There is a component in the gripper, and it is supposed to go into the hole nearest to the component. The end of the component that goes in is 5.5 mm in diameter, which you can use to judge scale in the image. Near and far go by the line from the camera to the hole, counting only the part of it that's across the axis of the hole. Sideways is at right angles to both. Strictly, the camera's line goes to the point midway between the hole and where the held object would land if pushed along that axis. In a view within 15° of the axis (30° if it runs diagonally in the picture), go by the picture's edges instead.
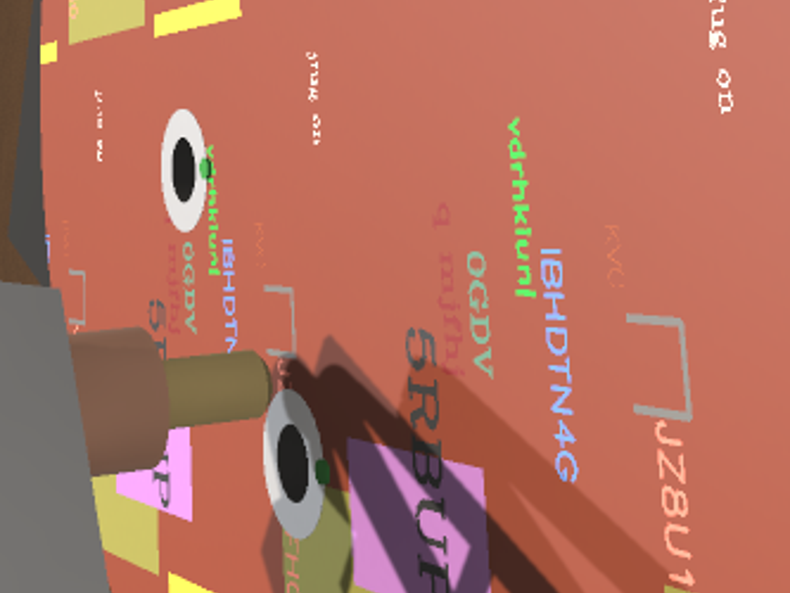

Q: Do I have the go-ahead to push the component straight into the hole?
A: Not yet. Tilt the component's rear end 3° up in the image, pivoting on its tip. Move the component 6.5 mm down in the image. Then push it straight in.
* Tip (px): (262, 382)
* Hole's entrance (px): (293, 463)
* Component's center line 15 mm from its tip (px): (97, 402)
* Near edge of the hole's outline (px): (309, 462)
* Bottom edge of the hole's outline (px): (296, 503)
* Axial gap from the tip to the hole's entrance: 2.1 mm
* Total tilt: 3°
